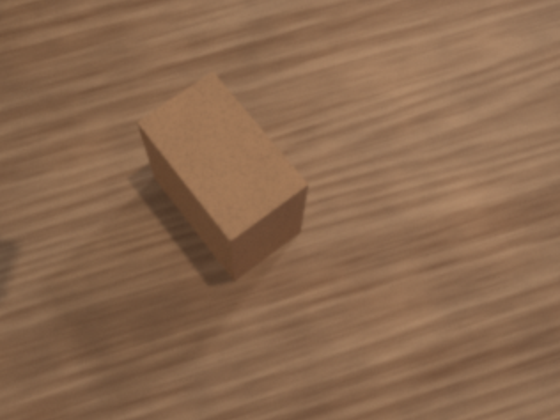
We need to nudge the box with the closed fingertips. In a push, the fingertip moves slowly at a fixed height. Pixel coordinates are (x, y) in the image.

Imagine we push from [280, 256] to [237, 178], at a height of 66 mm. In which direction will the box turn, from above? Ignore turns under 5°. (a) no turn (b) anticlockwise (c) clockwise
a
